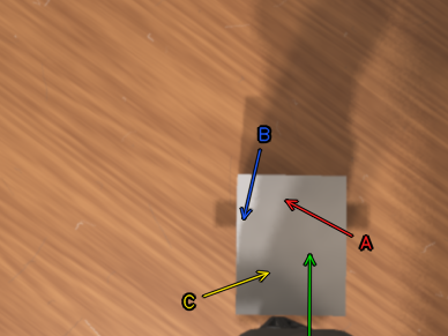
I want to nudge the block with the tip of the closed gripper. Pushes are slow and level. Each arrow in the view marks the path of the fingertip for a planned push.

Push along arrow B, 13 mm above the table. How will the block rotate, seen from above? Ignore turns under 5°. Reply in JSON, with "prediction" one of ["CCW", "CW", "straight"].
{"prediction": "CCW"}
